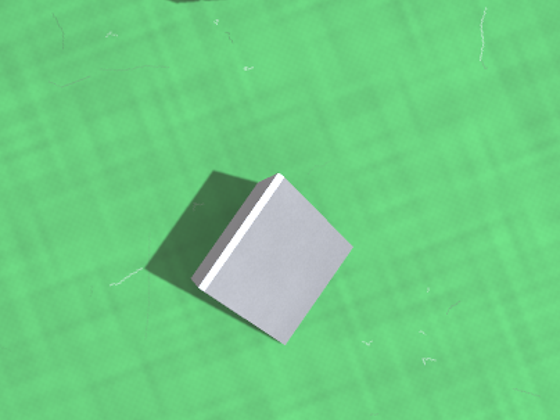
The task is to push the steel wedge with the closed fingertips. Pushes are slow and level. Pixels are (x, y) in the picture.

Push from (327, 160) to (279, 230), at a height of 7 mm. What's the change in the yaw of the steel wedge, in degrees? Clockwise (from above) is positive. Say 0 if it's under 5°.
0
